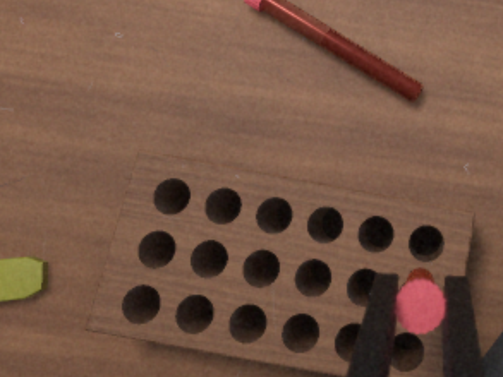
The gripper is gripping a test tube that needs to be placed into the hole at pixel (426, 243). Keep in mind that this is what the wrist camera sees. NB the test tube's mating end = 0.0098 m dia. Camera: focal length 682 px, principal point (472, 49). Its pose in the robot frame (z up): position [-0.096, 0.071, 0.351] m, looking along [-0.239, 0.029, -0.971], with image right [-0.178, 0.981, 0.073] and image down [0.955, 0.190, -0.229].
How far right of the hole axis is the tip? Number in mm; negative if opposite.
-2.1

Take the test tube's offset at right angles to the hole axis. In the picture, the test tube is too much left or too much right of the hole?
Too much left

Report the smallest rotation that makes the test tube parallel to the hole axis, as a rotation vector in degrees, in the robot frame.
[0, 2, 0]

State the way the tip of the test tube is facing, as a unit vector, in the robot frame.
[0.03, 0.00, -1.00]

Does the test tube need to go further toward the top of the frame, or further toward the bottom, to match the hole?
Further toward the top

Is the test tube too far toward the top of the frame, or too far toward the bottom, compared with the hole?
Too far toward the bottom

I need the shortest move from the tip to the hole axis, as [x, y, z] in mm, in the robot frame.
[-13.4, -0.3, 0.0]

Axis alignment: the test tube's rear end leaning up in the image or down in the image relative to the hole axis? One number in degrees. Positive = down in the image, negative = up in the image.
-2

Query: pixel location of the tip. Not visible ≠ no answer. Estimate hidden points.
(420, 281)

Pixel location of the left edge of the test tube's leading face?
(408, 281)

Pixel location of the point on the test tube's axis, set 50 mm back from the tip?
(420, 293)

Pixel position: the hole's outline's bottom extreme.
(426, 262)

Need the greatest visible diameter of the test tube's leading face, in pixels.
25 px

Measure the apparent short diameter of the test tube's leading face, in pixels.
24 px

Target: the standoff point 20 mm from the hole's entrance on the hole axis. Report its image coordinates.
(426, 246)

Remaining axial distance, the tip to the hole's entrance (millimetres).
Unclear when looking along the axis: probably 0 to 18 mm. A side view would settle it.

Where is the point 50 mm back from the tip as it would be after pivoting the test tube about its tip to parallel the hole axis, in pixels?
(419, 298)

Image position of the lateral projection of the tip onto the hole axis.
(426, 243)

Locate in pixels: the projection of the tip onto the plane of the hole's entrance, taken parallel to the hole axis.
(420, 280)
